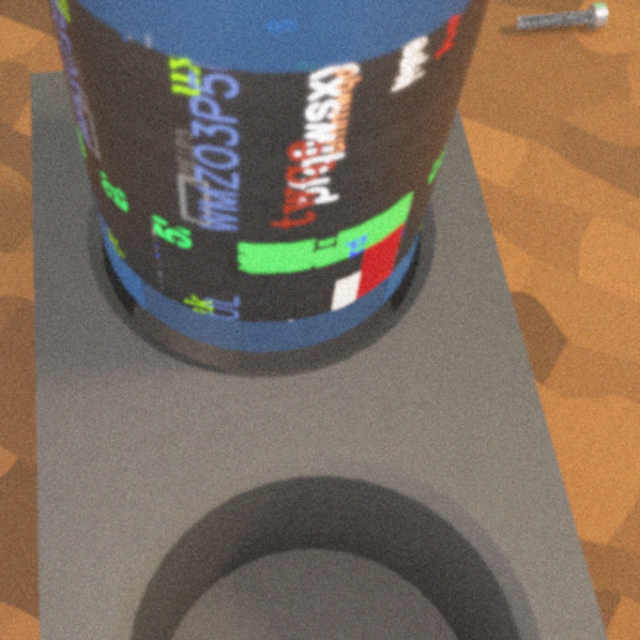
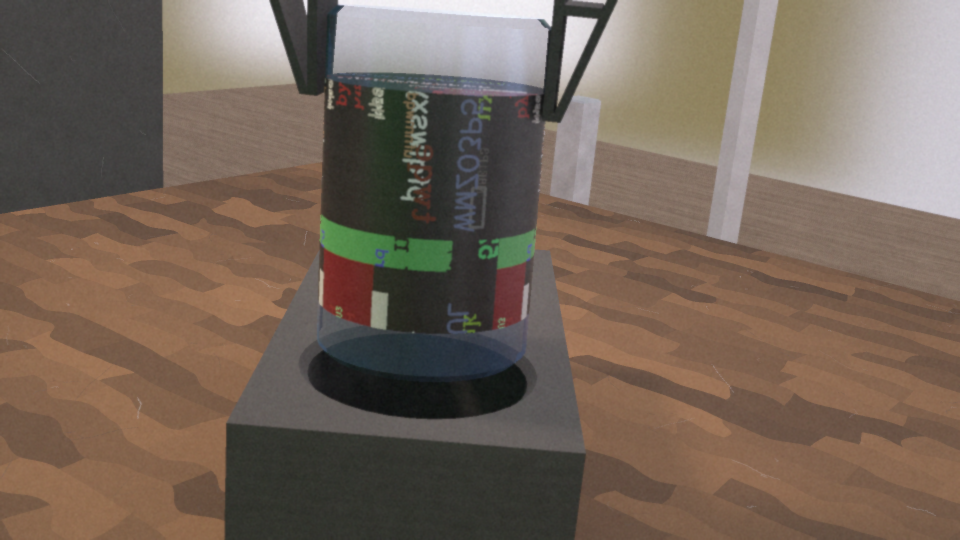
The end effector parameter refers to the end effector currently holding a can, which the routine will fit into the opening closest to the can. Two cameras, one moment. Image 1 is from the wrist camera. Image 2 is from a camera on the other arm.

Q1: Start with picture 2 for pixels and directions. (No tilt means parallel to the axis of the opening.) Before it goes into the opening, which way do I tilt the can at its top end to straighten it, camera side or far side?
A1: Camera side
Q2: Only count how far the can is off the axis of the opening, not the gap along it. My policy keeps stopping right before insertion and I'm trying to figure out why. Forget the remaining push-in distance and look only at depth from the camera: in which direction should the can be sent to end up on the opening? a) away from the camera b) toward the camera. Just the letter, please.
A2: b
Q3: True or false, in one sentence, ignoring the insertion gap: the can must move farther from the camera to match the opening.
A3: False, it must not move farther from the camera.
